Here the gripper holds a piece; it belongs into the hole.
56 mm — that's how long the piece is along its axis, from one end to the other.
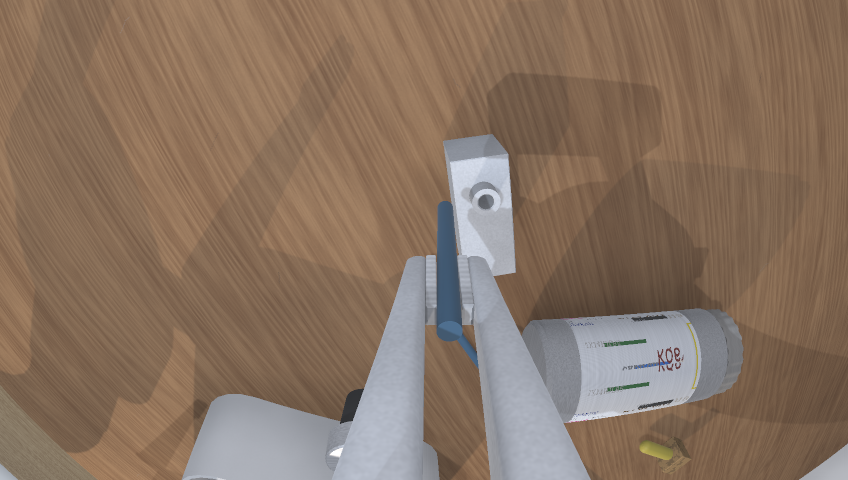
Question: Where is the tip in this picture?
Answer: (445,208)
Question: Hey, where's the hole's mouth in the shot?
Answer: (486,202)
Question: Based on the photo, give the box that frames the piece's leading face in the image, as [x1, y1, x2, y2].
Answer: [437, 200, 453, 215]
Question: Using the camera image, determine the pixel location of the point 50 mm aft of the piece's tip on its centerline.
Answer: (448,309)
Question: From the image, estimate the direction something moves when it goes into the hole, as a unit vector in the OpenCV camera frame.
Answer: [-0.06, -0.45, 0.89]
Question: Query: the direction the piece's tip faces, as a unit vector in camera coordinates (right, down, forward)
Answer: [0.02, -0.42, 0.91]
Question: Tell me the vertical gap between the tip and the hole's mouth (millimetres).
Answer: 23.2 mm
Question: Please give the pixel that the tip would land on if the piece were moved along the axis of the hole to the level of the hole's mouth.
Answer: (439,180)
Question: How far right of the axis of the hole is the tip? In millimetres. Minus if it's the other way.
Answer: -12.8
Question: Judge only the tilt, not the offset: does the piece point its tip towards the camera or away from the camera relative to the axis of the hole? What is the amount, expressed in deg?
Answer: Away, 3°
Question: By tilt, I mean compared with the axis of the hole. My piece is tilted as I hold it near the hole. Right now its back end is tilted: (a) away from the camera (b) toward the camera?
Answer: b
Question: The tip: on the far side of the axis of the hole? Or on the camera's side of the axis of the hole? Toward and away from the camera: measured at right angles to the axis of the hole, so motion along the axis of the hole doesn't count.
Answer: Camera's side
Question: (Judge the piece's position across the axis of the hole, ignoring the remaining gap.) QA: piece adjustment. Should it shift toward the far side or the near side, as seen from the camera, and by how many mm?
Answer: Far side, 13.1 mm
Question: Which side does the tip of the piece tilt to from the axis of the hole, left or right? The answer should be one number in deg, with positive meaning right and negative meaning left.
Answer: 3
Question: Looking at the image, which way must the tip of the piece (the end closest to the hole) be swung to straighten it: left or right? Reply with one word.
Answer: left
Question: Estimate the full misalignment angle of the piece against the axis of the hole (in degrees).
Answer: 4°
